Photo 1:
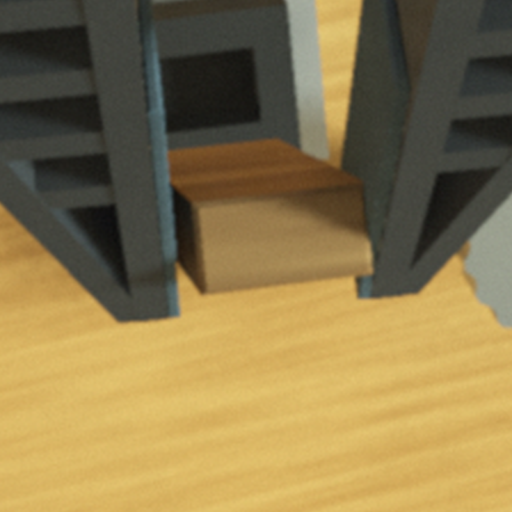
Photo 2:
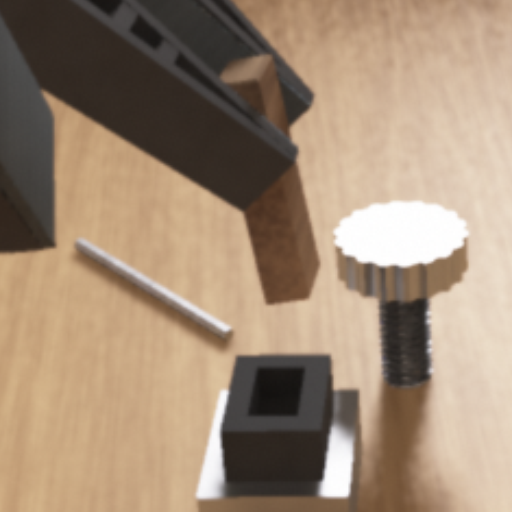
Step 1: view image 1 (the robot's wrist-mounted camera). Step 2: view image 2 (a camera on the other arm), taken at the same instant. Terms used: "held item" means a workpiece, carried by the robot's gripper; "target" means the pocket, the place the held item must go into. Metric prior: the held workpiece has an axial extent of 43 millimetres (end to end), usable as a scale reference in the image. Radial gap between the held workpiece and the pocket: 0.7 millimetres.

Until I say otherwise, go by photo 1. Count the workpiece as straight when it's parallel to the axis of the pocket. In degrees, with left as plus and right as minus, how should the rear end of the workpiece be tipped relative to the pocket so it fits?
+5.2°
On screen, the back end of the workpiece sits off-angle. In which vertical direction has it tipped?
Up
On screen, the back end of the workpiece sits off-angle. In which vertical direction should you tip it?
Down
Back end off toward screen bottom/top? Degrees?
Toward screen top, 9.6°
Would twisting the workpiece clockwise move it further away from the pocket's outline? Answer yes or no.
Yes
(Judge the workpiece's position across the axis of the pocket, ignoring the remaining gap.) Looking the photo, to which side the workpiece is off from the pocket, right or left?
Right
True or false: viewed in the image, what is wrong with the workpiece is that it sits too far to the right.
True
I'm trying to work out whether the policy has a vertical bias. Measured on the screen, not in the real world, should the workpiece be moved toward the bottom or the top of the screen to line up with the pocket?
Top
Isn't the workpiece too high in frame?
No
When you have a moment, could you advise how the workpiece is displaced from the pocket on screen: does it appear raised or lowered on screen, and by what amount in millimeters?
Lowered, 4.9 mm
